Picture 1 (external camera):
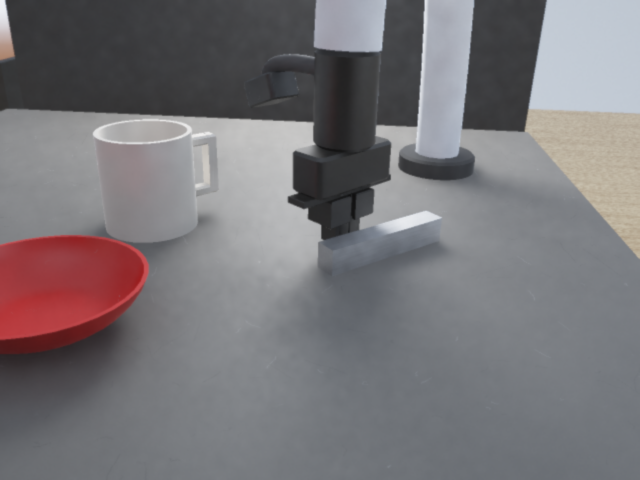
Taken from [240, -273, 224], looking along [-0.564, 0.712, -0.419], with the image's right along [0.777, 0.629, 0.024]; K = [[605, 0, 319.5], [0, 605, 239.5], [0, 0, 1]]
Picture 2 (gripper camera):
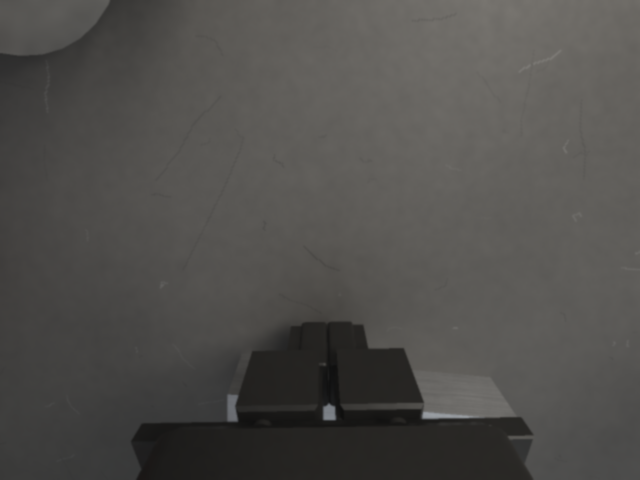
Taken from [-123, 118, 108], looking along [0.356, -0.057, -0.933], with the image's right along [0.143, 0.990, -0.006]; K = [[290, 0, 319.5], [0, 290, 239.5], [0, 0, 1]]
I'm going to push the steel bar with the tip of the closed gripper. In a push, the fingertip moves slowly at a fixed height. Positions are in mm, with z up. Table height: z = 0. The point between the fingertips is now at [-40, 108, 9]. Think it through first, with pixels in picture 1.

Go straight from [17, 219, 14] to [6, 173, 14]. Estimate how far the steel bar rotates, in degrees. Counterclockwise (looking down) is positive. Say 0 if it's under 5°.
Center of mass: [382, 241]
Path: [459, 213] to [425, 224]
The line of the push goes through the center of mass.
That leaves almost no lever to turn it.
Answer: 0
